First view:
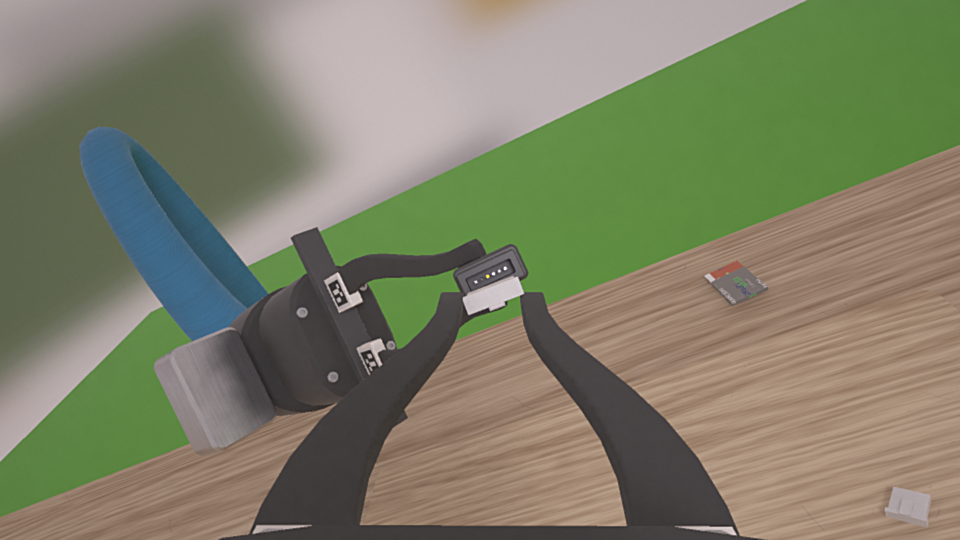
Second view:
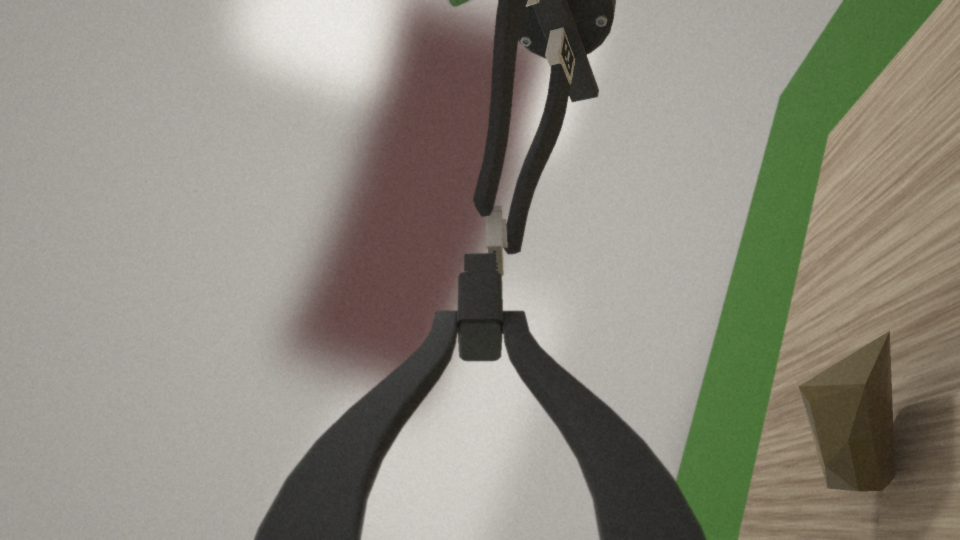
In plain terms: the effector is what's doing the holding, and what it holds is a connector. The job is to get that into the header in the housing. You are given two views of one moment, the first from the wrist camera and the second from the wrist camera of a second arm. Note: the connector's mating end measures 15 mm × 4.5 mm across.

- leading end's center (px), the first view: (492, 291)
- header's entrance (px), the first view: (490, 275)
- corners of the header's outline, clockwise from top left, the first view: (464, 278), (509, 257), (516, 272), (471, 292)
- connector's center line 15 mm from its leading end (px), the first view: (493, 295)
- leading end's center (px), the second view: (495, 262)
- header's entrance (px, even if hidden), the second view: (480, 272)
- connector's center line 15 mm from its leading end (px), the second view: (494, 224)
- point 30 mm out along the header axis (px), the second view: (480, 198)
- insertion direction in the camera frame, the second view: [0.00, 0.80, -0.59]
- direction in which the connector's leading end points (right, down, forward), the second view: [0.00, 0.80, -0.59]
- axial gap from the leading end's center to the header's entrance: 3.0 mm
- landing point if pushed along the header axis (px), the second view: (495, 270)
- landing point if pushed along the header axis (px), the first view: (492, 290)

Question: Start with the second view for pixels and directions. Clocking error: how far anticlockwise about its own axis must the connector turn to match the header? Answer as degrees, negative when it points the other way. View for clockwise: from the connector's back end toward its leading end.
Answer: 4

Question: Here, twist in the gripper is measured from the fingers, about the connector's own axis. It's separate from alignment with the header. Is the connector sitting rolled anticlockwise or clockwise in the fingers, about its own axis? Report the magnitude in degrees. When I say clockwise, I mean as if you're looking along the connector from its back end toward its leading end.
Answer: anticlockwise, 21°

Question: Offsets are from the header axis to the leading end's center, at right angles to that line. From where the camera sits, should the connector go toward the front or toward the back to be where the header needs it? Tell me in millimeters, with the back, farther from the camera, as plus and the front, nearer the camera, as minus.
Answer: +1.3 mm

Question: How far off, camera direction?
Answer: 1.3 mm too close to the camera.

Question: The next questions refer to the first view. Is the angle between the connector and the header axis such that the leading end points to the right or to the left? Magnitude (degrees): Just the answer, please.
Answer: 0°
